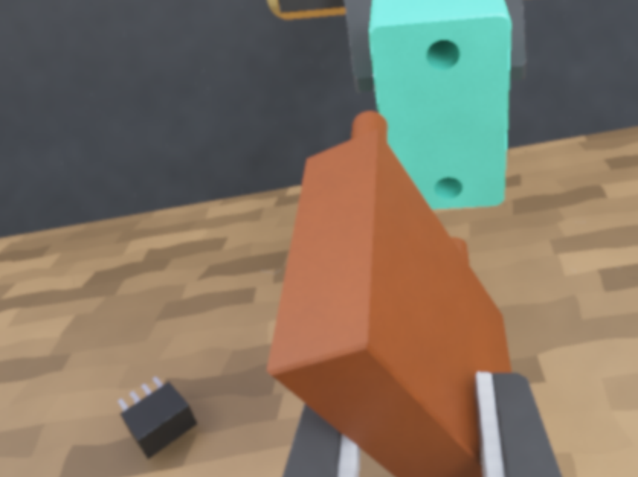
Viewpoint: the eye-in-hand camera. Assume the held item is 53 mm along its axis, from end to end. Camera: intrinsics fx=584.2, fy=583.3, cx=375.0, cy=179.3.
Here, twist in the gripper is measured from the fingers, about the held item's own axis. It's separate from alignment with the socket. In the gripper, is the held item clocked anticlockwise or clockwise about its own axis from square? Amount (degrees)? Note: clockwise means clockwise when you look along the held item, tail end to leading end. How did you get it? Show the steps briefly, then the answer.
Across its leading end, its midline runs from [401, 195] to [429, 184]
Square in the fingers, that would run from [399, 190] to [430, 189]
So it's rolled about 25° anticlockwise
Answer: 25° anticlockwise
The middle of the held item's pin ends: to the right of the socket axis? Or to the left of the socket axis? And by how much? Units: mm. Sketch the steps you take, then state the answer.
Leading end at [415, 189], socket at [446, 127]
Gap along the axis ≈ 22.5 mm
Pushed straight in, it lands at [413, 127]
Its miss has a component of 32.3 px to the left
Scale that way ≈ 4.37 px/mm
Offset = 32.3 / 4.37 = 7.4 mm
Answer: 7.4 mm left
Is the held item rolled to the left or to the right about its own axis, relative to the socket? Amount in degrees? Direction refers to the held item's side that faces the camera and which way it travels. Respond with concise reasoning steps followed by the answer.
Across its leading end, its midline runs from [401, 195] to [429, 184]
Matched to the socket, that would run from [399, 190] to [430, 188]
So it's rolled about 23° to the left
Answer: 23° left
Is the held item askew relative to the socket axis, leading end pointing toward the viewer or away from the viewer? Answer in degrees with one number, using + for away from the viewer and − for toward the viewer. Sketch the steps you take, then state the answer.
If it were straight, the held item would be seen about 40° from end-on
It's seen about 42° from end-on
Its tail end leans 42 - 40 = 2° away from the viewer, so its leading end points toward the viewer
Answer: -2
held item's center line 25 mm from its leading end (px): [417, 289]
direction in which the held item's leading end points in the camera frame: [0.03, -0.66, 0.75]
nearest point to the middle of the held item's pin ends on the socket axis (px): [452, 189]
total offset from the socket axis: 7.4 mm
